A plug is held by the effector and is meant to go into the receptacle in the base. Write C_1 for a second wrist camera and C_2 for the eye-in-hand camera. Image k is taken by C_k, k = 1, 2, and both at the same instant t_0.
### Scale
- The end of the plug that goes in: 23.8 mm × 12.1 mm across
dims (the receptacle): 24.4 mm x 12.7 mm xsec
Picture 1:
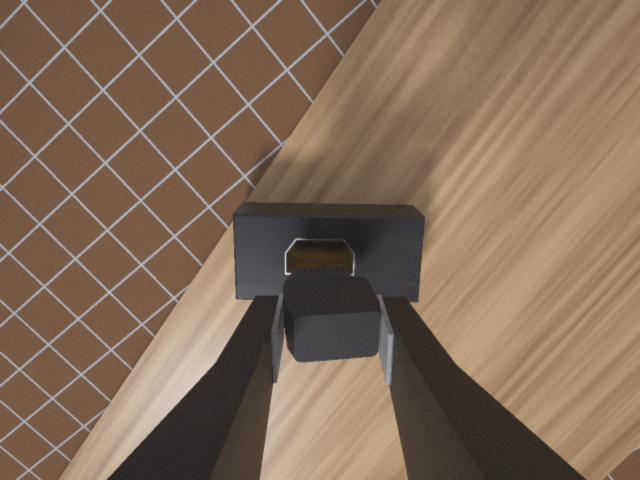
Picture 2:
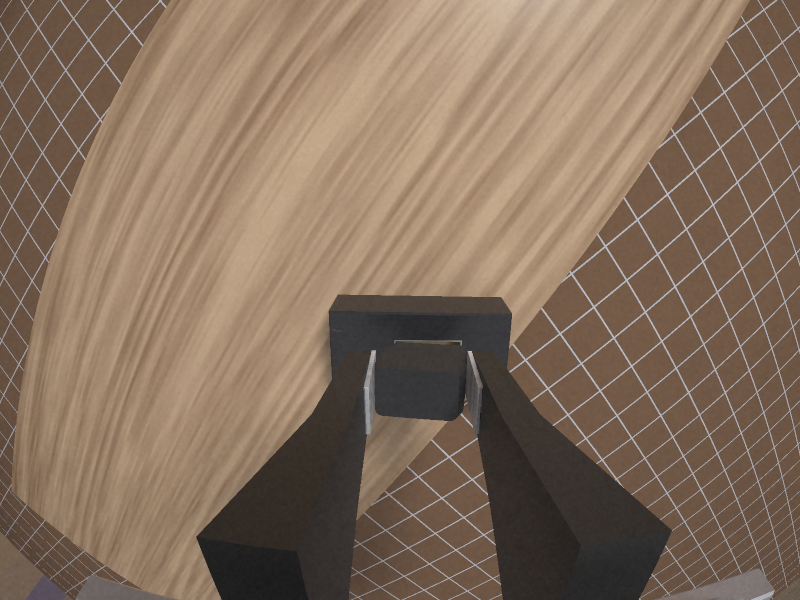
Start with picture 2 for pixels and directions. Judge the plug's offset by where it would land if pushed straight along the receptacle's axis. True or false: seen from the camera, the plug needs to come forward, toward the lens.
False
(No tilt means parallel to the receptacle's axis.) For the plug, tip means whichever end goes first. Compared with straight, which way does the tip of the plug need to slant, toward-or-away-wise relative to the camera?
Toward the camera
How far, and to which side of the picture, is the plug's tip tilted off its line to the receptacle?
8° to the right
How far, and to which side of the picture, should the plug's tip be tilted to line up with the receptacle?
8° to the left
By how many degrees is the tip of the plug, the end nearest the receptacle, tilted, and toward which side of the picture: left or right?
8° to the right
